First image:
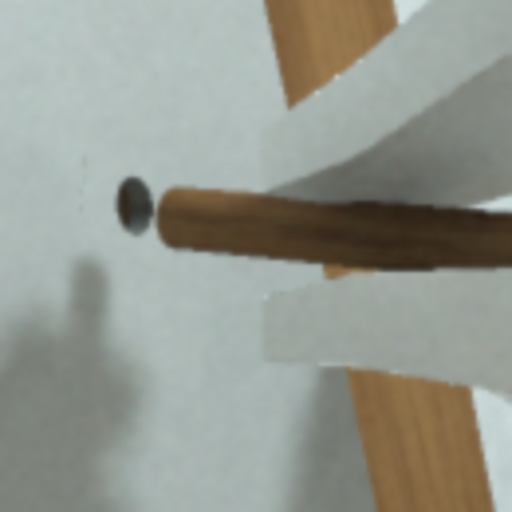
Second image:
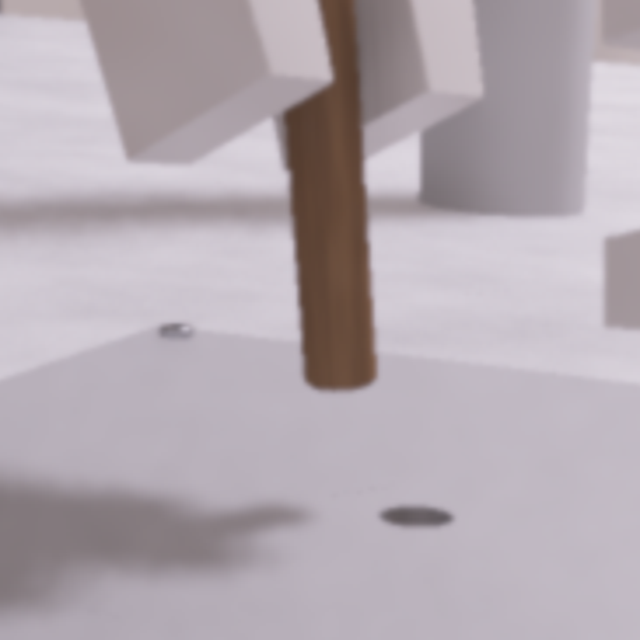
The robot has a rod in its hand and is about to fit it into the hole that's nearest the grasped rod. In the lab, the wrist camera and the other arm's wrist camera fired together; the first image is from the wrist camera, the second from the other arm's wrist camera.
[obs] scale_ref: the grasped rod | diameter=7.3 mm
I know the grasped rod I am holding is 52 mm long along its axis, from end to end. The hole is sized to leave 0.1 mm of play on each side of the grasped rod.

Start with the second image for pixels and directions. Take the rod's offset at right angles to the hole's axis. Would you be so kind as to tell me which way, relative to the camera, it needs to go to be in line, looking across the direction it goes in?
Toward the camera
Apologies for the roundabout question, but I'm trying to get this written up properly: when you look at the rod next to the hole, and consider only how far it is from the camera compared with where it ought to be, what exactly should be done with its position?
Move it closer to the camera
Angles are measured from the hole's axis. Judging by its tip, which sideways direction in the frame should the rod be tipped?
Left
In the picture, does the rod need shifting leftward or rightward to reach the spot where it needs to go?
It needs shifting rightward.
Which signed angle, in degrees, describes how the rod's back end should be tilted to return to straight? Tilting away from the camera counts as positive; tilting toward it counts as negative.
+4°
